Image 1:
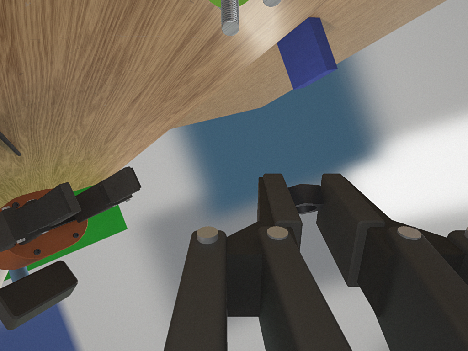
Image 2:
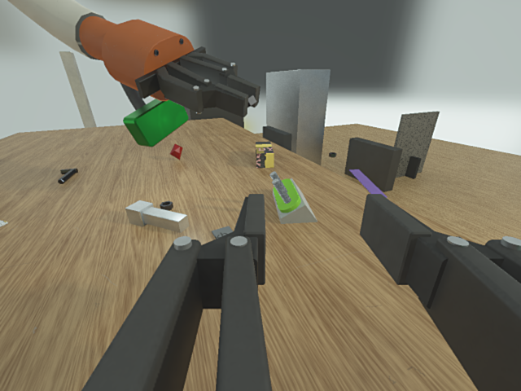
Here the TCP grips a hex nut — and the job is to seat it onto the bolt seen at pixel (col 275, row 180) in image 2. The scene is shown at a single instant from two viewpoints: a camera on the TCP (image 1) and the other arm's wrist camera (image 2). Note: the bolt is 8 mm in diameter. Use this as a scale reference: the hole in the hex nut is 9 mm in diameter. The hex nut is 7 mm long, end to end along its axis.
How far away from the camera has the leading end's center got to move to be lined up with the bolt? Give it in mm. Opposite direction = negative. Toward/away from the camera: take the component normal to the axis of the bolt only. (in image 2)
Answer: -14
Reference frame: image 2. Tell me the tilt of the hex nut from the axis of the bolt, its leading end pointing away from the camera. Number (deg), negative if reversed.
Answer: -2
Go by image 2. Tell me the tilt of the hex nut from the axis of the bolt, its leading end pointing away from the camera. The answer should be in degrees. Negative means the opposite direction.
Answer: -2
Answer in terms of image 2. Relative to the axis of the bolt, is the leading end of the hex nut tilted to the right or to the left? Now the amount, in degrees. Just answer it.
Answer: Left, 1°
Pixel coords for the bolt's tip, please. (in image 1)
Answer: (230, 29)
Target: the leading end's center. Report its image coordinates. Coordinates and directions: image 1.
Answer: (300, 190)
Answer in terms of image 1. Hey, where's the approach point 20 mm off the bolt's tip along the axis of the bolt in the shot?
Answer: (231, 65)
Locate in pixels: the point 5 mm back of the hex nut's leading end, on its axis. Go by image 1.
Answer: (302, 204)
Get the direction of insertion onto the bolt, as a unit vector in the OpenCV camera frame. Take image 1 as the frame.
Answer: [-0.03, -0.93, 0.38]
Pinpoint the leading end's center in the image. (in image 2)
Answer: (250, 105)
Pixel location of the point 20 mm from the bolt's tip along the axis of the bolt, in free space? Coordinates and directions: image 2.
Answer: (265, 165)
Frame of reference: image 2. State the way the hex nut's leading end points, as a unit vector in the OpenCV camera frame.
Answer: [0.50, 0.78, 0.39]
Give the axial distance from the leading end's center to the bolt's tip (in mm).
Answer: 73 mm
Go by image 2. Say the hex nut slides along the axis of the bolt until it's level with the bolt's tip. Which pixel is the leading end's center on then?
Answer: (287, 167)
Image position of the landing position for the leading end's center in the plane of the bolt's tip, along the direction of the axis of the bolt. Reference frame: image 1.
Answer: (281, 35)
